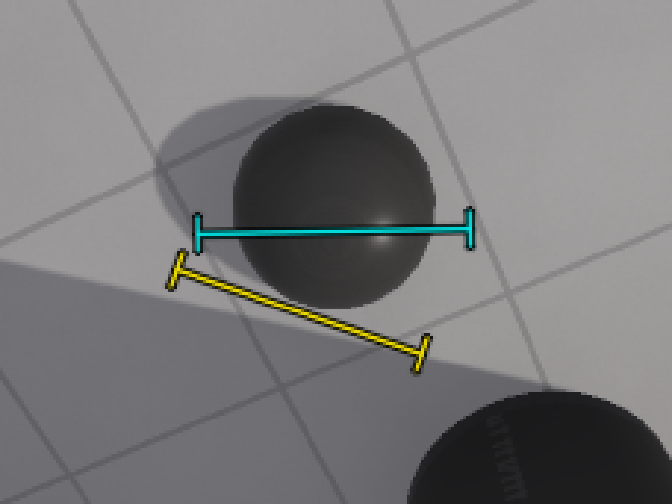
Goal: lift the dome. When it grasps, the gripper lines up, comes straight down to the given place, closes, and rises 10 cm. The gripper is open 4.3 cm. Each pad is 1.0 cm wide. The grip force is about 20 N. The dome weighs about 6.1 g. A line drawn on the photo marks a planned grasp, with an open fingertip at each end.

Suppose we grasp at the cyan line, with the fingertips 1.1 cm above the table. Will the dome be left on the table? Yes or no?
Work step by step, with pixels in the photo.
Open fingertips: [197, 233] and [469, 228]
Way in: clear.
The fingers overlap it by 0.6 cm from their tips.
They meet a corner or a slope.
That's too steep for friction to hold.
Answer: Yes
